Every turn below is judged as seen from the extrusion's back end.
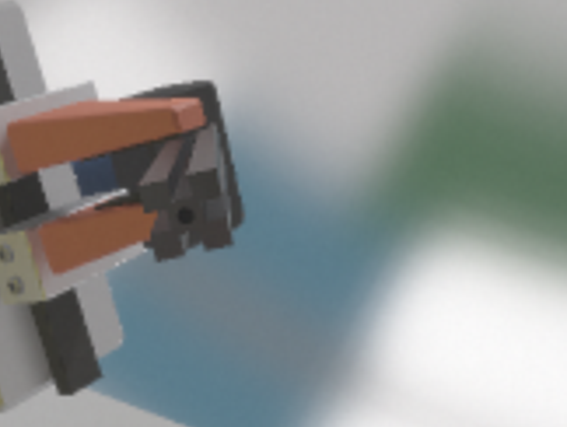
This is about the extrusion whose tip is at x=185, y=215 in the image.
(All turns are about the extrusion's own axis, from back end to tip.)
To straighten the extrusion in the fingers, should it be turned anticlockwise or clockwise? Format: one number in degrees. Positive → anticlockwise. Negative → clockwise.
-3.2
